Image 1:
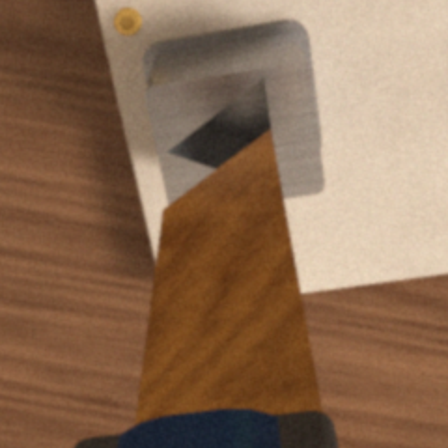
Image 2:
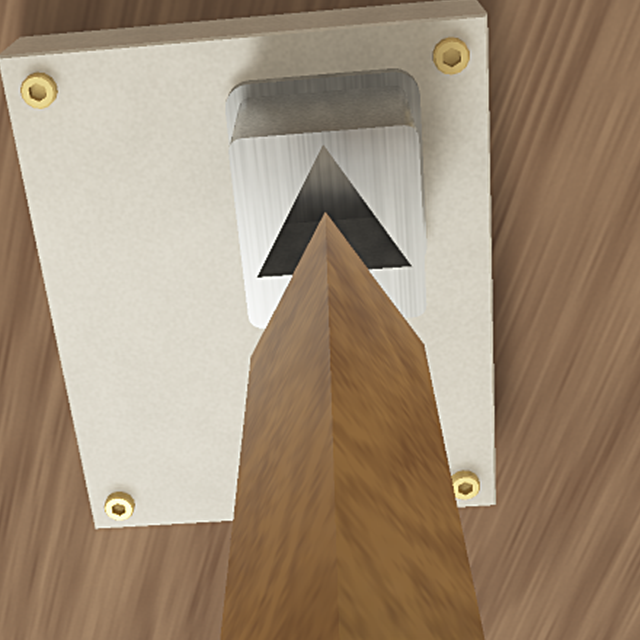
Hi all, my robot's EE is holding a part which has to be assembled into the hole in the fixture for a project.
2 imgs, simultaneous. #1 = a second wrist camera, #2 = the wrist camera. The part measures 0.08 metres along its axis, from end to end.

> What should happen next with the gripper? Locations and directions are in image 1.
It's lined up and straight, so push it straight in.
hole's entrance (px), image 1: x=236, y=141
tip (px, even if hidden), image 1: x=240, y=194
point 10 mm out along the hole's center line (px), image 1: x=238, y=166
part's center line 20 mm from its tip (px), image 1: x=245, y=267
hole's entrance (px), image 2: x=330, y=231
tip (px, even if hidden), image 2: x=333, y=301
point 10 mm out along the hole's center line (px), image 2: x=331, y=263
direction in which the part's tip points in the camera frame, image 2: [0.02, -0.38, 0.92]
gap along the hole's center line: 19.9 mm
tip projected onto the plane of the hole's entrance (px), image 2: x=330, y=231
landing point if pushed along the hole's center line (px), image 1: x=236, y=141
